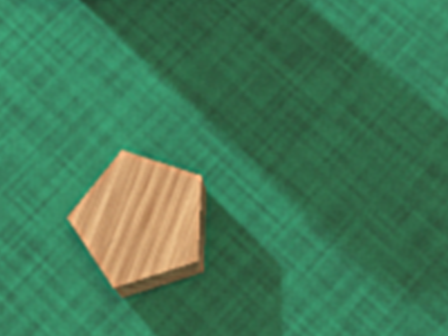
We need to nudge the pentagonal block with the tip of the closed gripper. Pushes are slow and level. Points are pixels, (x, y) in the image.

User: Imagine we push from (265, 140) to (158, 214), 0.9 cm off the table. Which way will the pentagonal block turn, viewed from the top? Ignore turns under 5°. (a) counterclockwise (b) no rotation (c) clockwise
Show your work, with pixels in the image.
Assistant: In the image, it goes mostly left.
The center of mass is at (144, 224).
The push's line passes through the center of mass.
Pushing left, through the center of mass, slides it with almost no turn.
Answer: b
